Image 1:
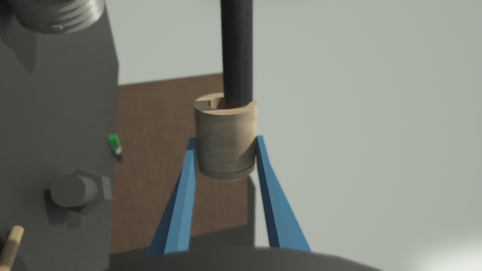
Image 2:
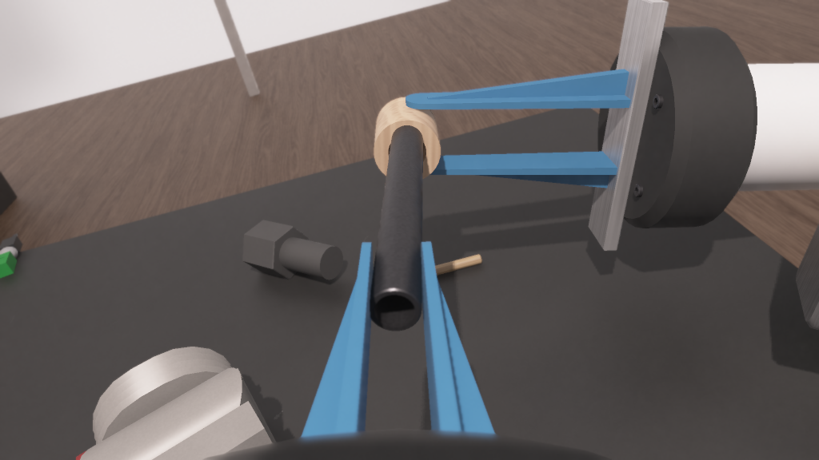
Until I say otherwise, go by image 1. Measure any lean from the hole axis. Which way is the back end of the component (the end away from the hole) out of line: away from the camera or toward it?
Away from the camera
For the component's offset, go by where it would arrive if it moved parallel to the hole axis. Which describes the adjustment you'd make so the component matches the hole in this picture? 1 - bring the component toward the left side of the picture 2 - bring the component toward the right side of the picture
1
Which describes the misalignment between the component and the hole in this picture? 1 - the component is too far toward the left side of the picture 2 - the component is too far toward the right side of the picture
2
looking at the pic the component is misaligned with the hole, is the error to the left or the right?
to the right
